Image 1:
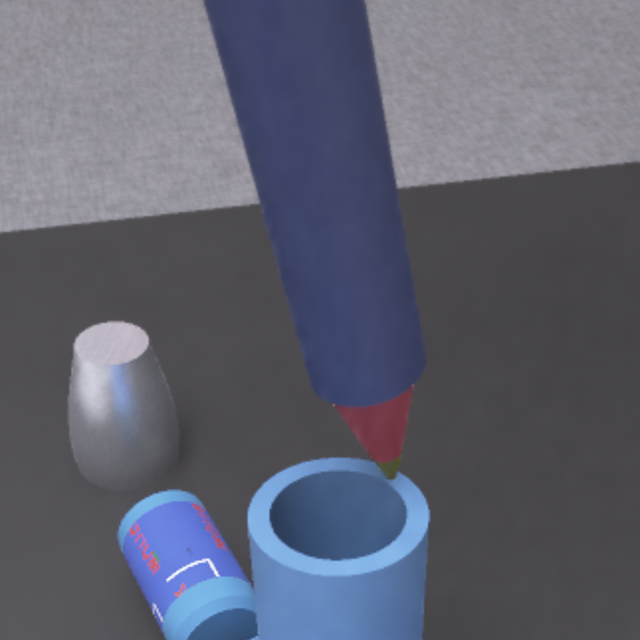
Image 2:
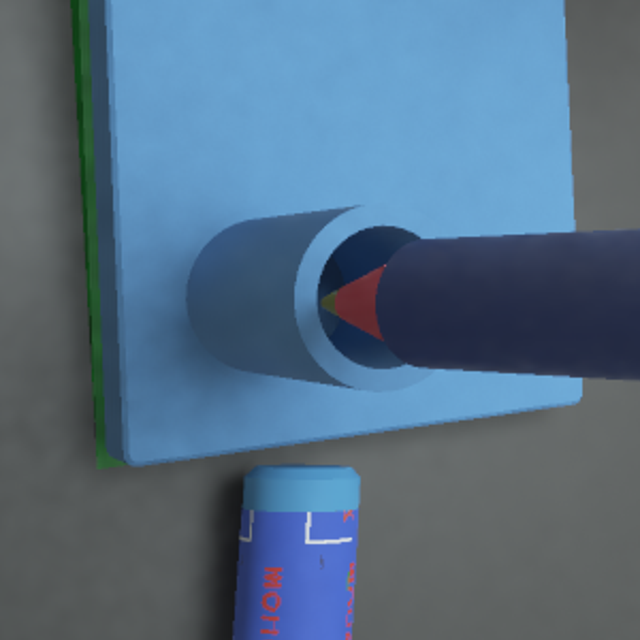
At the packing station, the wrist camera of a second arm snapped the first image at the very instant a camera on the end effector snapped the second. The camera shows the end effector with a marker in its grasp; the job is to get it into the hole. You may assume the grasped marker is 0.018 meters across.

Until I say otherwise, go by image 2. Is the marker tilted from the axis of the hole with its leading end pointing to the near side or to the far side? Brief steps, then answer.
Leading end at [325, 302]
50 mm back along its center line: [561, 304]
If it were straight, that would be at [491, 306]
The difference has a component of 73.9 px to the far side
At about 6.95 px/mm, that's 73.9 / 6.95 = 10.6 mm
Its rear end leans asin(10.6 / 50) = 12° that way, so its leading end points to the near side
Answer: Near side
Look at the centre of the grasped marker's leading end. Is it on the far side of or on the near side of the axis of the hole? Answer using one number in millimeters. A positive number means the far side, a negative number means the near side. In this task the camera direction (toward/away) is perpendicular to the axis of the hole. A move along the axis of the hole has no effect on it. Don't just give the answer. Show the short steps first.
Image 2: leading end at [325, 302], hole at [385, 297]
Image 1: leading end at [391, 476], hole at [338, 513]
Let g be the gap along the axis, d the offset away from image 2's camera, and s the offset downward in image 2
s ≈ 1.0 mm
In image 2 it looks -8.9 mm out along the axis: 0.43 g + 0.9 d - 0.01 s = -8.9
In image 1 it looks 6.1 mm out along the axis: 0.76 g - 0.32 d + 0.57 s = 6.1
Solving: g = 2.6 mm, d = -11.1 mm
Answer: -11.1
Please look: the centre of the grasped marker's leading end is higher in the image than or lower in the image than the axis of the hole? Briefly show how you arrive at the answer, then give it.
Leading end at [325, 302], hole at [385, 297]
Gap along the axis ≈ 2.6 mm
Pushed straight in, it lands at [319, 302]
Its miss has a component of 6.6 px toward the bottom of the picture
Scale that way ≈ 6.39 px/mm
Offset = 6.6 / 6.39 = 1.0 mm
Answer: Lower
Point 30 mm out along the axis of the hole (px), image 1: [335, 358]
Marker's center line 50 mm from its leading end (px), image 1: [333, 218]
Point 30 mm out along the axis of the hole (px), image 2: [479, 298]
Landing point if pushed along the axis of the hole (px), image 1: [391, 488]
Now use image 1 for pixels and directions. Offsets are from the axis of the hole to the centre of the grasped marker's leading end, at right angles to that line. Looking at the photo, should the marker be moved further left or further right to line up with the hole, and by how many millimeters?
Further left, 8.9 mm
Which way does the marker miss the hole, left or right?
right
